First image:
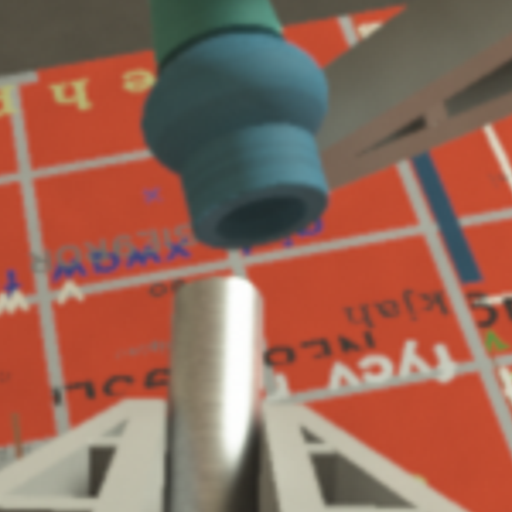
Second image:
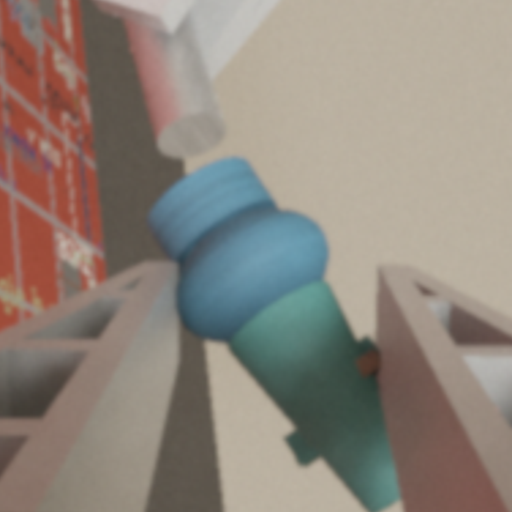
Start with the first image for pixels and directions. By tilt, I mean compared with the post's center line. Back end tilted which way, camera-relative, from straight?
Toward the camera.
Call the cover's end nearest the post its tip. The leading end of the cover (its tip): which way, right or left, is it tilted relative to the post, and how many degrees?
Right, 15°
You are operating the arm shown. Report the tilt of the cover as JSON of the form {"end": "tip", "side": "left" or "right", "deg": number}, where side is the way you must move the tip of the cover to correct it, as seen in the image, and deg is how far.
{"end": "tip", "side": "left", "deg": 15}
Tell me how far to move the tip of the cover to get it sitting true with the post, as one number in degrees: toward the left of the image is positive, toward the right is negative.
15°
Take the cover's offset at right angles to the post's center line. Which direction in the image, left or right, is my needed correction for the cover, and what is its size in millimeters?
Left, 5.1 mm
